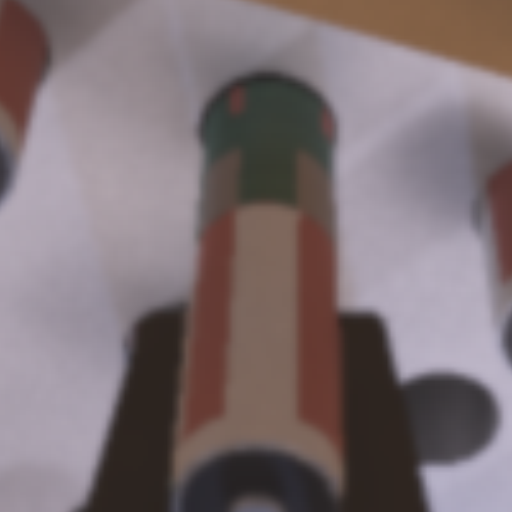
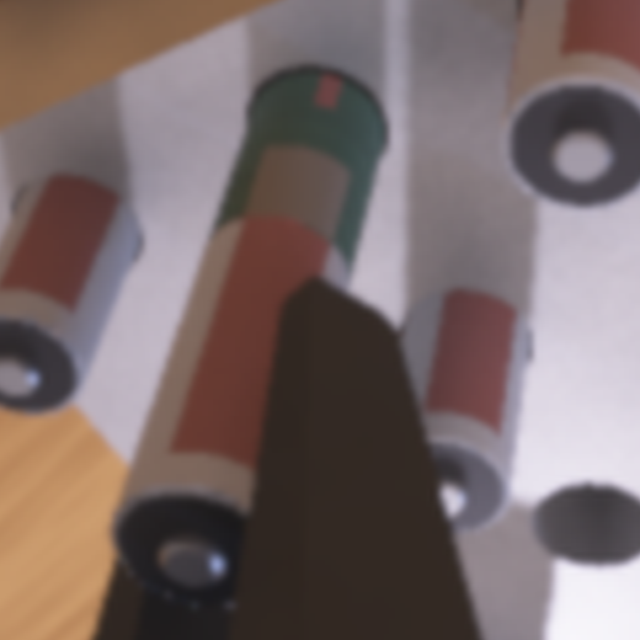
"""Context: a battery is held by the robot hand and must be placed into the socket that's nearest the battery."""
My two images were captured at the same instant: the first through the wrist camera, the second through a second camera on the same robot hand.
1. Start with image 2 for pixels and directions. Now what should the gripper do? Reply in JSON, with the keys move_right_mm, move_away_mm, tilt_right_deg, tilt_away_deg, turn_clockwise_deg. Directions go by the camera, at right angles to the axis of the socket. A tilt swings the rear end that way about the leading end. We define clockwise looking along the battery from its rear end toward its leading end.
{"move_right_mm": -0.1, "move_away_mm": 0.1, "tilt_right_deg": 0, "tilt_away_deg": 0, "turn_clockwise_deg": 0}
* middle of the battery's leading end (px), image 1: (269, 135)
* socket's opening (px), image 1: (268, 134)
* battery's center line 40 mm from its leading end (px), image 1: (258, 466)
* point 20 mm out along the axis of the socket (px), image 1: (263, 277)
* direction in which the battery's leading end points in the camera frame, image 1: [0.00, -0.59, 0.81]
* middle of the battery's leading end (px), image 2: (318, 128)
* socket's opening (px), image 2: (316, 127)
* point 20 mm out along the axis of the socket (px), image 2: (268, 292)
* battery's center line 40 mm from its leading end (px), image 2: (208, 502)
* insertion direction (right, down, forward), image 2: [0.17, -0.64, 0.75]
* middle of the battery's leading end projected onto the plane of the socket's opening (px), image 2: (318, 126)
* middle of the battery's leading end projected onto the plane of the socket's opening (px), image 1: (269, 134)
